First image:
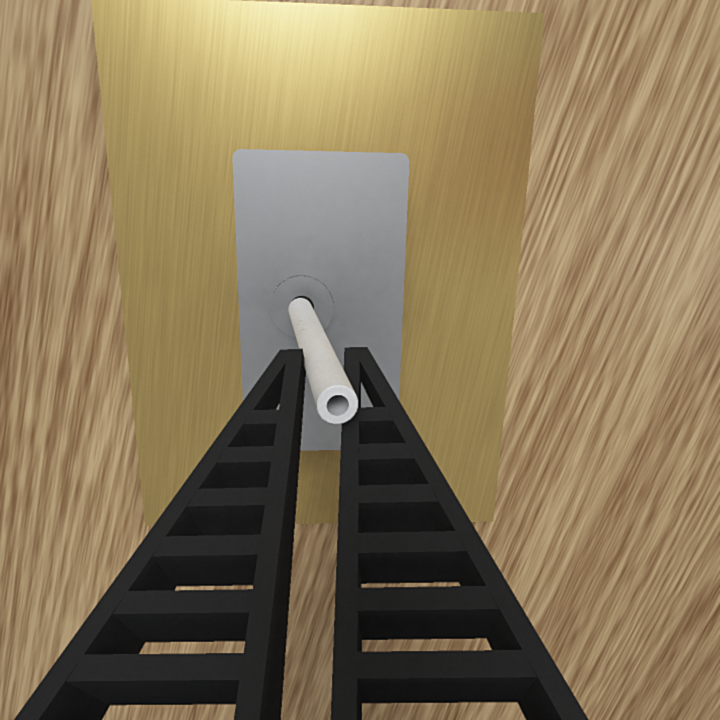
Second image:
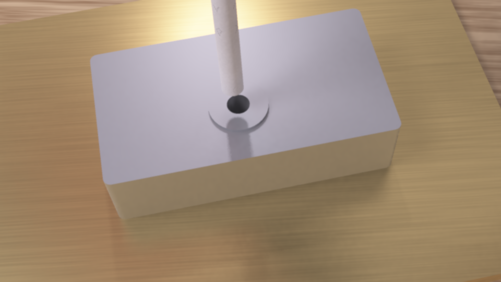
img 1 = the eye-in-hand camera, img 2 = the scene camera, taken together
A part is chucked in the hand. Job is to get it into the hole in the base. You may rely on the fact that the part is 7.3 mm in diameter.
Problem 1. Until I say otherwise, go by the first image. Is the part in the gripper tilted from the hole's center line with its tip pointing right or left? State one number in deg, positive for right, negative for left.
-7
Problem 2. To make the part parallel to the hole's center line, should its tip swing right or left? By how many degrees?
7 degrees right
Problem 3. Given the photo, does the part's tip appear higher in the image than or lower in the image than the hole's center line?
higher
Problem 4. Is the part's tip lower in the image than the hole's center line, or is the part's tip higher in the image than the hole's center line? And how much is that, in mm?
1.4 mm higher
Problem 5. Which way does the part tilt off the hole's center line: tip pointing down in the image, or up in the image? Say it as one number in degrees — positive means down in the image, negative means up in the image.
-1
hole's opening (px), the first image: [302, 307]
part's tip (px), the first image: [300, 309]
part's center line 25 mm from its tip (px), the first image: [307, 329]
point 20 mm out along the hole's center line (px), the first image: [298, 321]
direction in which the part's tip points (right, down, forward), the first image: [-0.18, -0.29, 0.94]
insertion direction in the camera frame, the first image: [-0.05, -0.29, 0.96]
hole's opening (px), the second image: [238, 104]
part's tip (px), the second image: [232, 87]
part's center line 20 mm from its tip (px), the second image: [227, 43]
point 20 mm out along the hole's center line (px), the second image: [235, 68]
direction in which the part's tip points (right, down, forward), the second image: [0.05, 0.62, 0.78]
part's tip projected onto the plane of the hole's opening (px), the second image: [234, 105]
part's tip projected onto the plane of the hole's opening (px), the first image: [301, 303]
